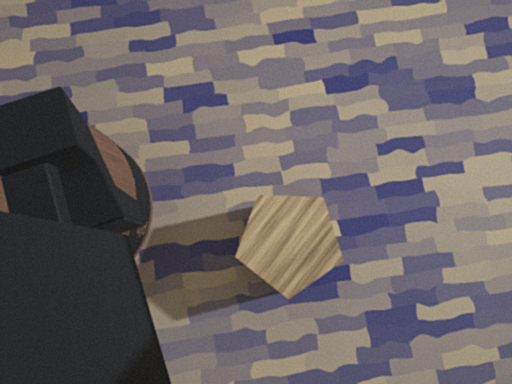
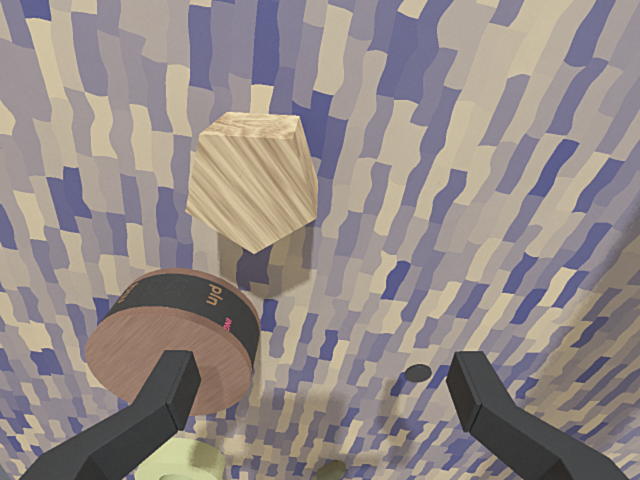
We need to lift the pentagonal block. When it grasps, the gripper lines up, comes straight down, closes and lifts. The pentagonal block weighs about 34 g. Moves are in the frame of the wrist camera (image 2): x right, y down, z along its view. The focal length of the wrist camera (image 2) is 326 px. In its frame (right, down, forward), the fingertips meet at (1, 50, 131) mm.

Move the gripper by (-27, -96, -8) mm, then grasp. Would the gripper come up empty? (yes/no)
no

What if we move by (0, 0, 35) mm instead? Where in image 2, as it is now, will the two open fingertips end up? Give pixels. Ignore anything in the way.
(223, 339) and (422, 339)

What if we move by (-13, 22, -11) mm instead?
(151, 438) and (426, 439)
